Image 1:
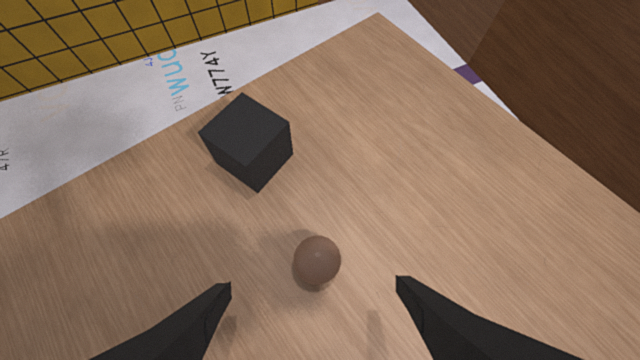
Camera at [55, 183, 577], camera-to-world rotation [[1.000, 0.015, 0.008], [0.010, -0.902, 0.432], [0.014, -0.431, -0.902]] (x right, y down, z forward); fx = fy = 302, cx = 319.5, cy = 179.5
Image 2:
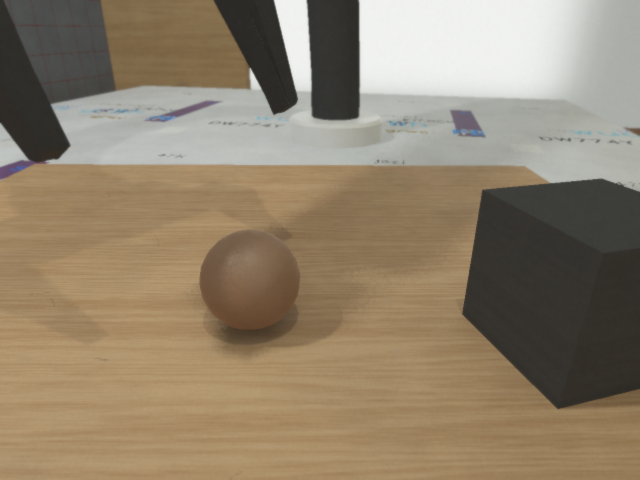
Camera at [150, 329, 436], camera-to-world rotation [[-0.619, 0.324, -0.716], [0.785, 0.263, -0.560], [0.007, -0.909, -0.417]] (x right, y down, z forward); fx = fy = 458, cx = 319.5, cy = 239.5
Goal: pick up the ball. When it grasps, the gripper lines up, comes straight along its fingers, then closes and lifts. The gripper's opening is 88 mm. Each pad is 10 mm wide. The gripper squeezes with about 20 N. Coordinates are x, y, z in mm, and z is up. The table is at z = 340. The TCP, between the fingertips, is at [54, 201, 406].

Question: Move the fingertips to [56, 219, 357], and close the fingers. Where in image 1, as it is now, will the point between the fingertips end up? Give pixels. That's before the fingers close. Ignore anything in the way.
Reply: [318, 267]

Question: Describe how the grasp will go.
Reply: It's held firmly, and lifts cleanly.

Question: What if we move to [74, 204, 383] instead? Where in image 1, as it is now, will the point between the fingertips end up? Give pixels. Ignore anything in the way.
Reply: [347, 286]

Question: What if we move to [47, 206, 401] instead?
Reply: [302, 276]

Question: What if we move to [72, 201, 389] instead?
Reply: [346, 290]

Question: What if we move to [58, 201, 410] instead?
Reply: [323, 285]

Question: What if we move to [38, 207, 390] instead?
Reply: [288, 278]

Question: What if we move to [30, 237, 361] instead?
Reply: [282, 240]

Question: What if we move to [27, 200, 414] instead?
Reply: [261, 285]
